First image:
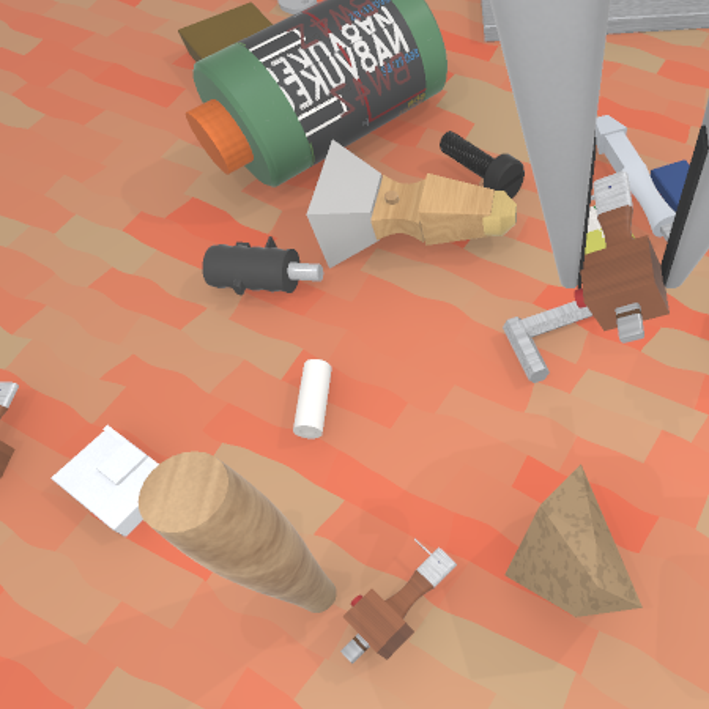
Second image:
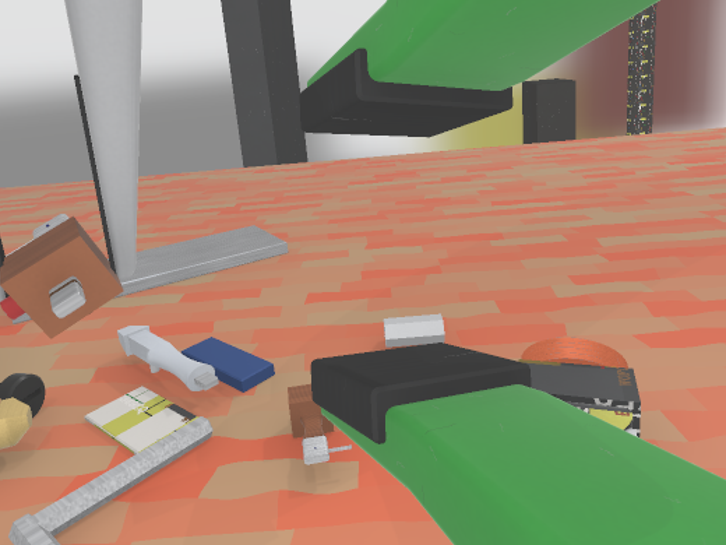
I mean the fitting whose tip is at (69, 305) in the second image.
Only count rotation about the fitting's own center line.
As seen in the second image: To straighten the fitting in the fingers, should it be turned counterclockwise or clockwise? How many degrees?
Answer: 23° clockwise
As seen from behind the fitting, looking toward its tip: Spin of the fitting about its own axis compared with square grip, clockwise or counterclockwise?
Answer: Clockwise
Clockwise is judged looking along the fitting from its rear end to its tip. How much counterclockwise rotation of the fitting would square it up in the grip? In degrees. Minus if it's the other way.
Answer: 23
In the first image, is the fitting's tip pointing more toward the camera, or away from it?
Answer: Toward
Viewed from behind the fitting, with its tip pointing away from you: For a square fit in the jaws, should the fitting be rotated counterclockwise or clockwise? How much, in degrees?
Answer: 23° counterclockwise
